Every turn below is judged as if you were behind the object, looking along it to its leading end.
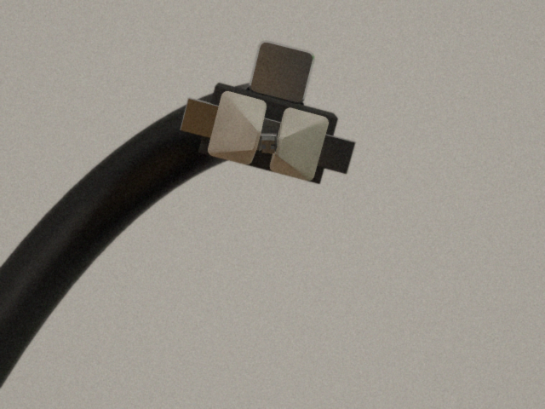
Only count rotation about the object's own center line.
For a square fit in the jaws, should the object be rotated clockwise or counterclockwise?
counterclockwise
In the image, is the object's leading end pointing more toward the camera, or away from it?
toward
